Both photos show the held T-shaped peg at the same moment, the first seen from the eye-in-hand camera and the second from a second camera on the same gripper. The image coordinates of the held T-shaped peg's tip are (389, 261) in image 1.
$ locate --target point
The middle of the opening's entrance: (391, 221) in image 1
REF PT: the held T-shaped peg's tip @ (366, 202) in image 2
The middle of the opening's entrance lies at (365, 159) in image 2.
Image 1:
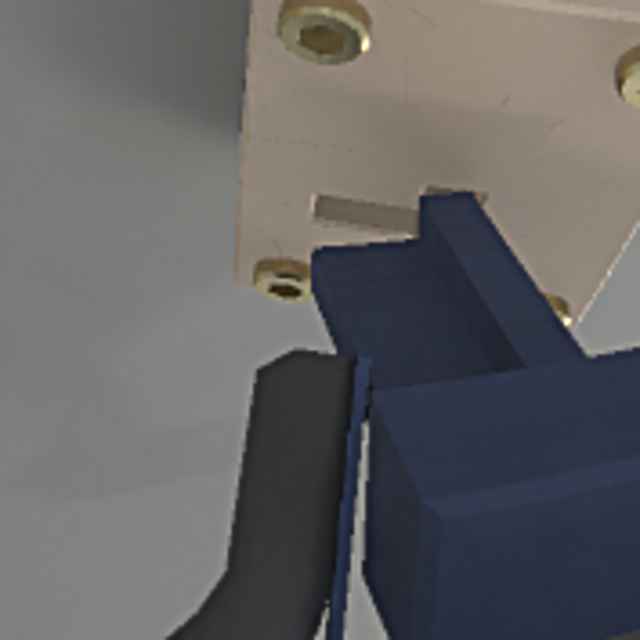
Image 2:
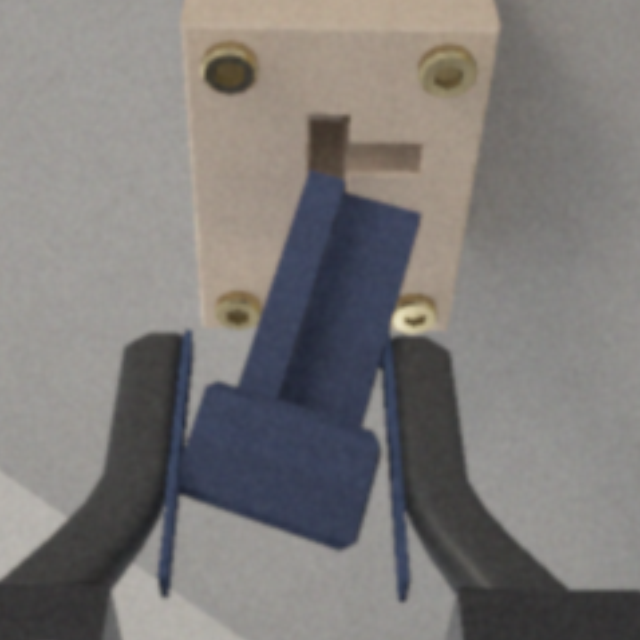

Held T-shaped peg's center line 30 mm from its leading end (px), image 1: (518, 495)
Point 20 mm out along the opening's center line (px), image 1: (372, 420)
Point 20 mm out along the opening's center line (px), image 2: (373, 281)
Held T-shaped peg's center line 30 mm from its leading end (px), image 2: (291, 447)
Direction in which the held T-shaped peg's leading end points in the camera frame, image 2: [0.31, -0.89, 0.34]
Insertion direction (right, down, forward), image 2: [0.01, -0.64, 0.77]
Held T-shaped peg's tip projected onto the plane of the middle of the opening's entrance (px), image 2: (364, 172)
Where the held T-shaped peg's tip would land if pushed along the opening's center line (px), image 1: (394, 210)
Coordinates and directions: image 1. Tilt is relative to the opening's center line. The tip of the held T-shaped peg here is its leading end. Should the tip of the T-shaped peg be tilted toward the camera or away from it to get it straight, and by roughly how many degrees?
Toward the camera, 28°
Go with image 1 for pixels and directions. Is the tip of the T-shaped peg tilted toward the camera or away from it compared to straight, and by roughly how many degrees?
Away from the camera, 28°
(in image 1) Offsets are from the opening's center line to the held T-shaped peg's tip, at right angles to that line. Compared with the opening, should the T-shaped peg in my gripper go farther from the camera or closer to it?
It should go farther from the camera.
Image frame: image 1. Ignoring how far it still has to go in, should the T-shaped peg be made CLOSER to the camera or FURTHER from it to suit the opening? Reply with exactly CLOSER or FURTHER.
FURTHER
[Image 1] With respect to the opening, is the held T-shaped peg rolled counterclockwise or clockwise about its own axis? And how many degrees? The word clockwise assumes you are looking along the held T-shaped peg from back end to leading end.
Counterclockwise, 1°
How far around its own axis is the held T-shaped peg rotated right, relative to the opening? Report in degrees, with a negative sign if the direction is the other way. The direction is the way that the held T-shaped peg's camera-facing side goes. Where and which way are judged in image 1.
-1
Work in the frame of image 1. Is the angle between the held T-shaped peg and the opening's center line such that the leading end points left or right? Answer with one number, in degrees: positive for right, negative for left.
-19
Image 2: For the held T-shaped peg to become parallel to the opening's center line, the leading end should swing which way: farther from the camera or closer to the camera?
Farther
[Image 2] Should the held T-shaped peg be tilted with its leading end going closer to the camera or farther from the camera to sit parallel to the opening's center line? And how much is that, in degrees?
Farther, 28°
